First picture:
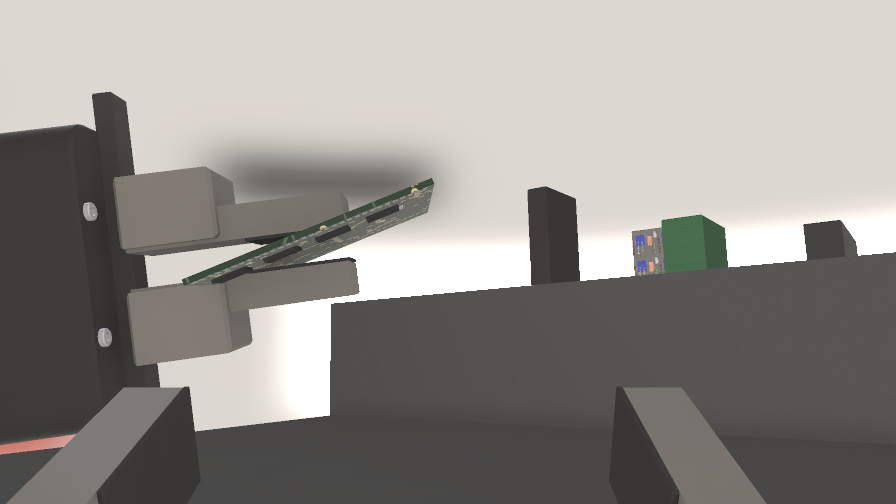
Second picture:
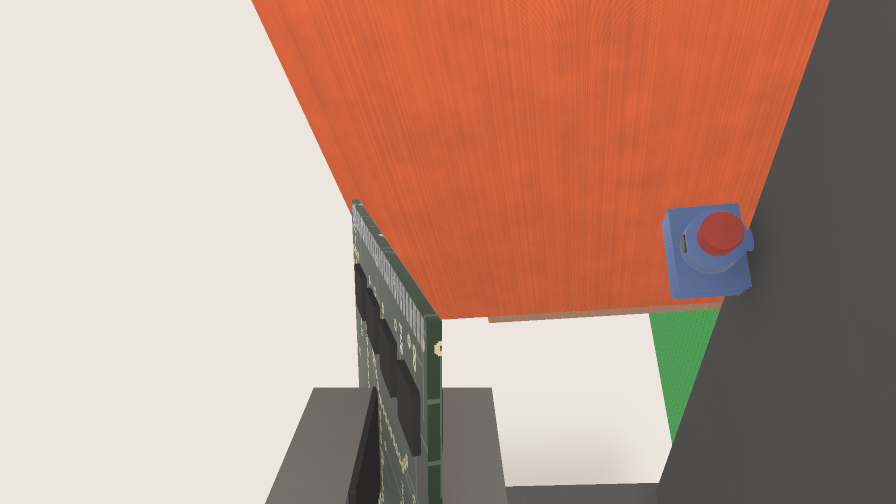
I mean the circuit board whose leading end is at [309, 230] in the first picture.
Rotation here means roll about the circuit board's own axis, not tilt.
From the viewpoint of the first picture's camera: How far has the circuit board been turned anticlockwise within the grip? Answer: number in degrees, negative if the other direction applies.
15
